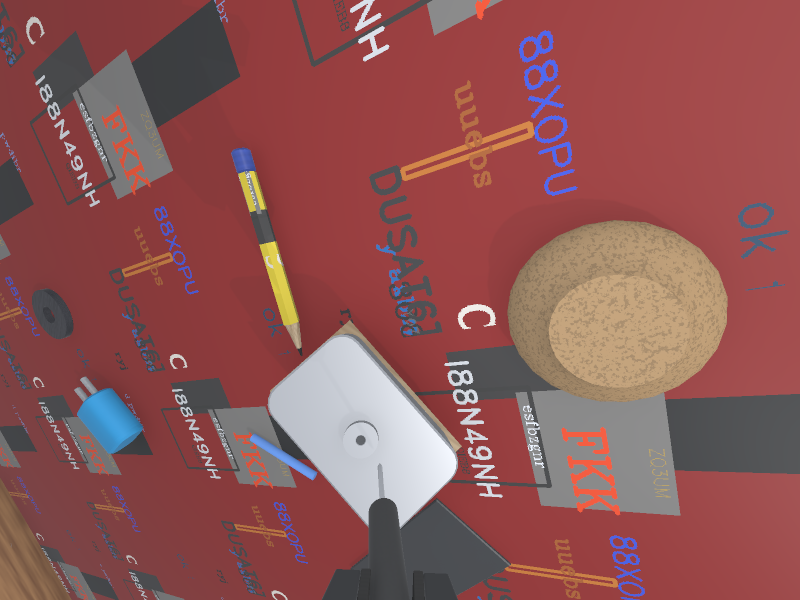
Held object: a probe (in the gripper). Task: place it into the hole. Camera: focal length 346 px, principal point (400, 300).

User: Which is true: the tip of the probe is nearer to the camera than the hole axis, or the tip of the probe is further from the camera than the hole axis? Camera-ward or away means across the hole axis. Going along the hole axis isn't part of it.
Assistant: further
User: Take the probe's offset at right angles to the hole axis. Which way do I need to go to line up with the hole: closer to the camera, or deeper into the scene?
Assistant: Closer to the camera.
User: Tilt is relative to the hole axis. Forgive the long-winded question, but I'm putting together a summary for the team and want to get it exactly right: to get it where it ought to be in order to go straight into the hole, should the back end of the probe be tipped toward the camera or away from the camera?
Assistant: Toward
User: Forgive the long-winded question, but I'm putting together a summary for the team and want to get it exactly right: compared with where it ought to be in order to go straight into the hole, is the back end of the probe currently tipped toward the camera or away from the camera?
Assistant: Away
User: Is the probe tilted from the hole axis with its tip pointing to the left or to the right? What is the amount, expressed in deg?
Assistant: left, 3°
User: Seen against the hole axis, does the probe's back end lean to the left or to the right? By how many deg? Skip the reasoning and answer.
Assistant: right, 3°
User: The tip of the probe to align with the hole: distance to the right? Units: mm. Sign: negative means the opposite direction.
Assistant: -9
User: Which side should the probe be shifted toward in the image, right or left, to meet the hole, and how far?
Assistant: Left, 9 mm
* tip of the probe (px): (379, 463)
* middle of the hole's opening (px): (360, 440)
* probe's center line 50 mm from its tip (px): (385, 548)
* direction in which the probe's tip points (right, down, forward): [-0.09, -0.02, 1.00]
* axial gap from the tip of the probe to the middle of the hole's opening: 4 mm
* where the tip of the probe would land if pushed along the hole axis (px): (379, 459)
